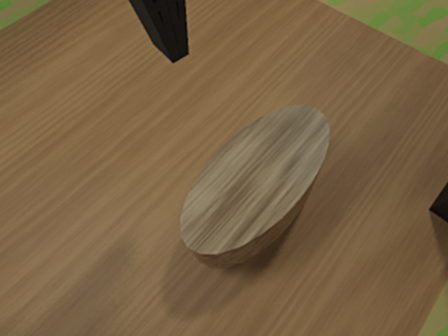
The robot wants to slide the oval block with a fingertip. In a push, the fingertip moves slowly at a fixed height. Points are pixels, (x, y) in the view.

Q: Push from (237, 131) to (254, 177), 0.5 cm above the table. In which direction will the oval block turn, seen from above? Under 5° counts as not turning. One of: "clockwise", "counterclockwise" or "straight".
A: straight
